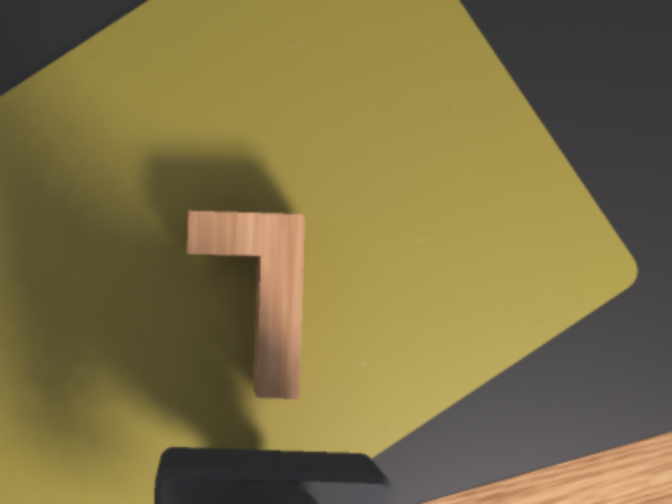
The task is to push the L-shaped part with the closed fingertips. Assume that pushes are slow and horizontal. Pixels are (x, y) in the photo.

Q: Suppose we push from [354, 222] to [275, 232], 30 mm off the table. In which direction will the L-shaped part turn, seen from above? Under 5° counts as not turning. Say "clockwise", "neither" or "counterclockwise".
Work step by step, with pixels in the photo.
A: In the photo, it goes mostly left.
The center of mass is at [262, 284].
The push's line passes above the center of mass.
Pushing left, above the center of mass, turns it counterclockwise.
Answer: counterclockwise
